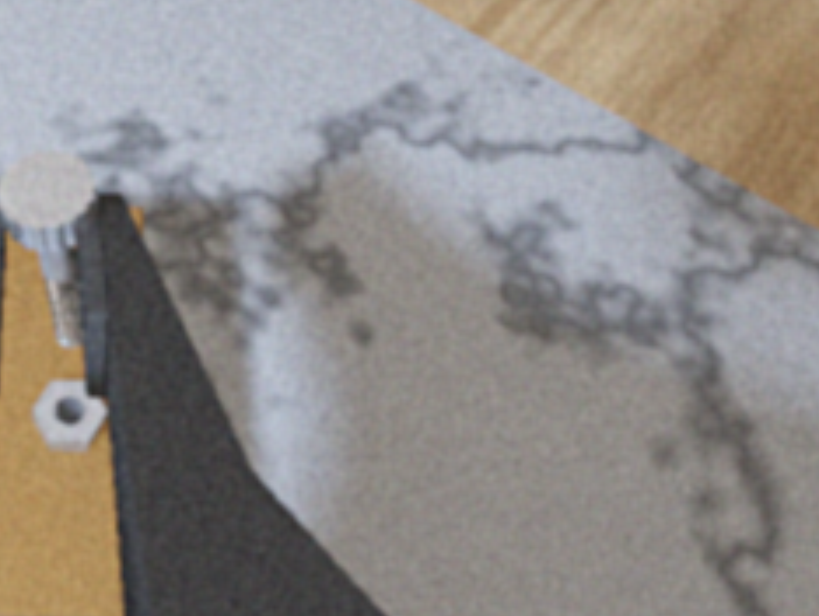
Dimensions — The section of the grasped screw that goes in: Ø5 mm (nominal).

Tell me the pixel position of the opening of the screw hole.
(69,410)
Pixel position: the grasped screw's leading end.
(73,333)
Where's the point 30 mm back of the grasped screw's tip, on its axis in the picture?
(49,208)
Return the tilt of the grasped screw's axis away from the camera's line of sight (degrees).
31°
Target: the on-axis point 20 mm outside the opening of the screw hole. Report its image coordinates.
(72,351)
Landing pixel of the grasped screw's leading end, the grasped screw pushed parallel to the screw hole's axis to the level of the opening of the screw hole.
(69,410)
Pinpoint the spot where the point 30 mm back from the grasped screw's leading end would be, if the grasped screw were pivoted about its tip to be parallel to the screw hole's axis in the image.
(78,212)
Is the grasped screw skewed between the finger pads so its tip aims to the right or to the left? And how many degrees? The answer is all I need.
Right, 7°
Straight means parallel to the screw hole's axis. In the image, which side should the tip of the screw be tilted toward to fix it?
Left
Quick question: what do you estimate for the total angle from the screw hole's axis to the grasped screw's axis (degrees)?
7°
